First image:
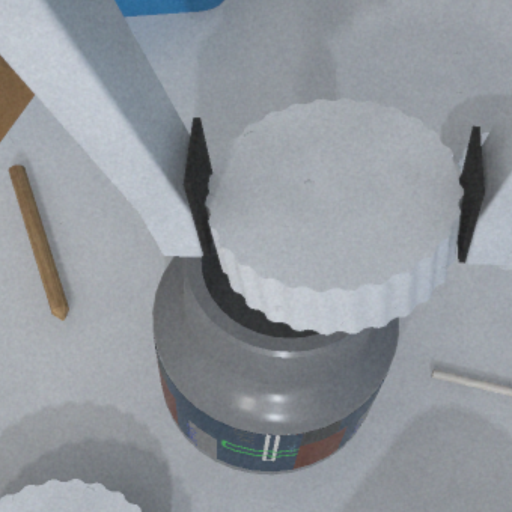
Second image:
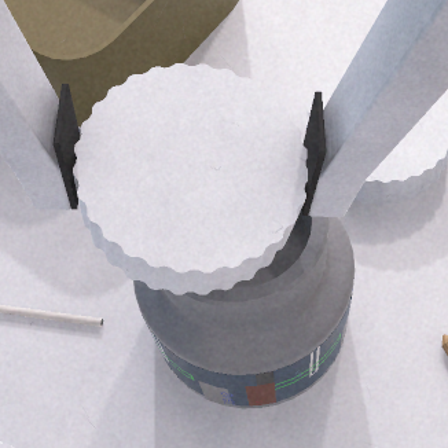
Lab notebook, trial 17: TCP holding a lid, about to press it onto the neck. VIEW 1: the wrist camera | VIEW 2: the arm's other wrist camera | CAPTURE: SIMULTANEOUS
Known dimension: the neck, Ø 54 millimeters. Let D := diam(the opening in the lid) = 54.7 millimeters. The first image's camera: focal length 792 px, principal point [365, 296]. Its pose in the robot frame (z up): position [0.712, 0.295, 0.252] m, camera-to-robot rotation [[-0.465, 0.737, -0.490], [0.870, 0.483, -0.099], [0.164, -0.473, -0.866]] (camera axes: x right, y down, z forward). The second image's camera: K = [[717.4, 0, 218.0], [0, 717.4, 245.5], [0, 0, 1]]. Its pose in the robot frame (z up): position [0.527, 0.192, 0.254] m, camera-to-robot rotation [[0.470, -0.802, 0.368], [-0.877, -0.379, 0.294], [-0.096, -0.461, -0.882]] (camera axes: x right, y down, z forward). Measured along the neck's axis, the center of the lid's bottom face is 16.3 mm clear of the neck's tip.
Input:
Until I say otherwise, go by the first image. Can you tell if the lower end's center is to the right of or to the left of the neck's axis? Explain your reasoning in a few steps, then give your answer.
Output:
Lower end at [337, 232], neck at [287, 262]
Gap along the axis ≈ 16.3 mm
Pushed straight on, it lands at [329, 266]
Its miss has a component of 42.5 px to the right
Scale that way ≈ 3.8 px/mm
Offset = 42.5 / 3.8 = 11.2 mm
Answer: Right

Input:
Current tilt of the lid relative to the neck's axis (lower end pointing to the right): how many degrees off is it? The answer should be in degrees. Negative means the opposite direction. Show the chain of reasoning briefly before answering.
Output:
Lower end at [337, 232]
10 mm back along its center line: [335, 206]
If it were straight, that would be at [343, 209]
The difference has a component of 8.3 px to the left
At about 4.23 px/mm, that's 8.3 / 4.23 = 2.0 mm
Its top leans asin(2.0 / 10) = 12° that way, so its lower end points to the right
Answer: 12

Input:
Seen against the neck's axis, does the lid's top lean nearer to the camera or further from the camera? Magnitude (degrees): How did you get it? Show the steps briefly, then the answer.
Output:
If it were straight, the lid would be seen about 34° from end-on
It's seen about 39° from end-on
Its top leans 39 - 34 = 5° further from the camera, so its lower end points nearer to the camera
Answer: 5 deg further

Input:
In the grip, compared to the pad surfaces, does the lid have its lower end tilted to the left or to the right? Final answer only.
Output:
Right
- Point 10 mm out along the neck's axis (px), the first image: [290, 241]
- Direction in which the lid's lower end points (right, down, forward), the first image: [0.02, 0.56, 0.82]
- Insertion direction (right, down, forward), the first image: [-0.16, 0.47, 0.87]
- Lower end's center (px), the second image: [189, 191]
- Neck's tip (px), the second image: [235, 219]
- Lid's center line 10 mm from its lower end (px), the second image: [191, 174]
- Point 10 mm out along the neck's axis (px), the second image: [232, 201]
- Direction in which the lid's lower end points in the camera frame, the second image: [-0.09, 0.37, 0.92]
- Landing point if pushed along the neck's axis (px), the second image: [196, 221]

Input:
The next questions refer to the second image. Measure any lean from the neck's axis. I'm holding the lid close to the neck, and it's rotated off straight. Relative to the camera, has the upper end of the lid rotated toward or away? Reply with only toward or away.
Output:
toward

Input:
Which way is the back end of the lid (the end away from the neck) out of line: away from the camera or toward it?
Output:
Toward it
